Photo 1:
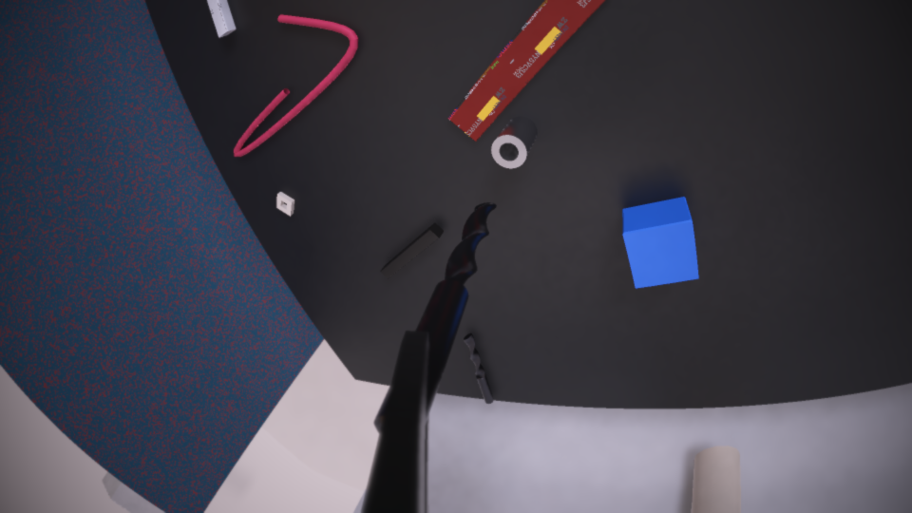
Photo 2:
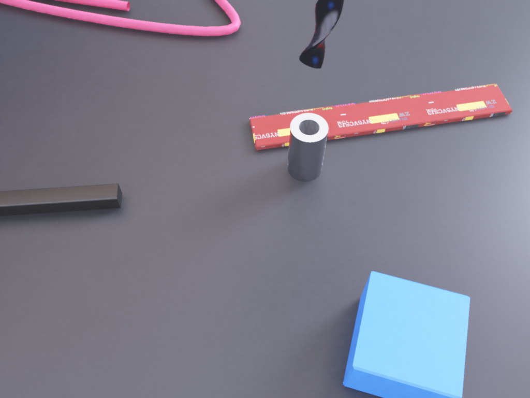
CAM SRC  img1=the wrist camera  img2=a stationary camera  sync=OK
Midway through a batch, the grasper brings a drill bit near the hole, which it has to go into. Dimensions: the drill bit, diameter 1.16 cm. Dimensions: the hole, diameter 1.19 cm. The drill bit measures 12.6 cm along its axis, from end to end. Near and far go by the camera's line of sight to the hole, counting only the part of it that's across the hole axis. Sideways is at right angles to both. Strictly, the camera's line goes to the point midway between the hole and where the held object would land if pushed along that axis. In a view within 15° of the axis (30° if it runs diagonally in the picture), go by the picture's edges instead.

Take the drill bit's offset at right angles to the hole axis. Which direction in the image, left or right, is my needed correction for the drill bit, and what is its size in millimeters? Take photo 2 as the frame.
Right, 3.2 mm

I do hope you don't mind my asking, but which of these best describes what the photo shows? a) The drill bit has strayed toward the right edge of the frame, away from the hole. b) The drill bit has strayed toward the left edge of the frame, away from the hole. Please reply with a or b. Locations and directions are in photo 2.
b

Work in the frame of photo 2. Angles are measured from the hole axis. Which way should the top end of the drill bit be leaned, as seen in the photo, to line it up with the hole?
Left

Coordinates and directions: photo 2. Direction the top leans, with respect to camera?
Away from the camera.

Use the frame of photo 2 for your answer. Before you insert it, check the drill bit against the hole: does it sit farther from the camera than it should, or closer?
Closer
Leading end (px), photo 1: [485, 207]
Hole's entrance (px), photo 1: [508, 152]
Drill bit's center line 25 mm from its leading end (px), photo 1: [476, 231]
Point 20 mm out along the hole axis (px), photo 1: [500, 165]
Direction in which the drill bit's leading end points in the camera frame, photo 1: [0.22, -0.51, 0.83]
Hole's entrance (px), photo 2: [309, 127]
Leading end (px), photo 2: [310, 63]
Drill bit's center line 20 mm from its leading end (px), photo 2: [321, 28]
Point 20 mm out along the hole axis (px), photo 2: [312, 102]
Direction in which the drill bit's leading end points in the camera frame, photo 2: [-0.19, 0.55, 0.82]
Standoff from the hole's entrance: 53.6 mm
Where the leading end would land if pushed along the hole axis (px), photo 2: [302, 136]
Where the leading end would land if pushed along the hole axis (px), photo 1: [510, 163]
